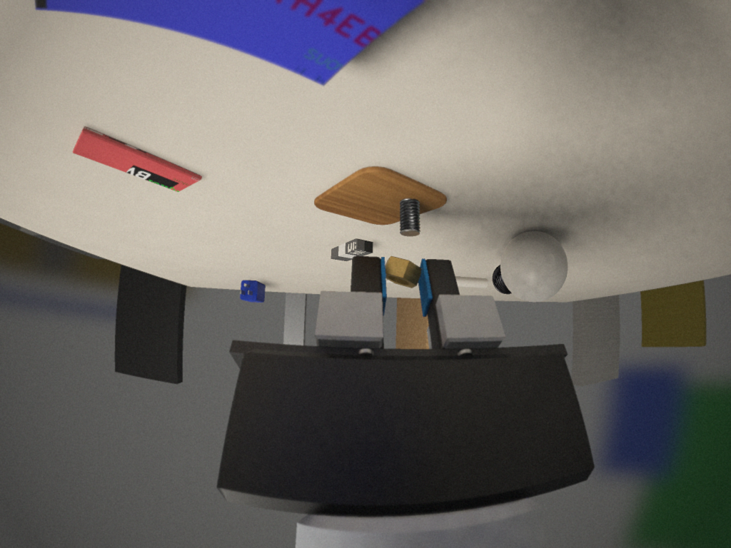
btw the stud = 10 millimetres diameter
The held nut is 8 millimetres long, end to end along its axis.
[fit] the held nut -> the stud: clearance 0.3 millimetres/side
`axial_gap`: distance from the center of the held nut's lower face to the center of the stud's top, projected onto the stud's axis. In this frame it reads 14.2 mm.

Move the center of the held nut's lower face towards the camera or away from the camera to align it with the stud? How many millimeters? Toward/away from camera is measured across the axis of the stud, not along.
2.7 mm towards
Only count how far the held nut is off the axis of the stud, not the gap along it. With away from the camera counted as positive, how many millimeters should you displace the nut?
-2.7 mm
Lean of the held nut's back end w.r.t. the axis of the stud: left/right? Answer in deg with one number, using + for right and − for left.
-19
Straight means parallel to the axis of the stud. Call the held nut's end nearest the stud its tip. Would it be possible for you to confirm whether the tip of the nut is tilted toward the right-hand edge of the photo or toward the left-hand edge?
It is tilted toward the right-hand edge.
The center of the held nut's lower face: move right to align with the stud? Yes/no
yes
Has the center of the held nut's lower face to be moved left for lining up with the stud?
no
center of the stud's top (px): (410, 233)
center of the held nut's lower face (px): (404, 264)
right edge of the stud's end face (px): (420, 233)
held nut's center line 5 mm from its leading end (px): (401, 273)
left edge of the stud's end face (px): (399, 233)
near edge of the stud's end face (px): (410, 230)
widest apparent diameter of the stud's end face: 20 px
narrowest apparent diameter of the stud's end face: 6 px
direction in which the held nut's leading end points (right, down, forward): [0.36, -0.91, 0.18]
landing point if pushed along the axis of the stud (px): (404, 235)
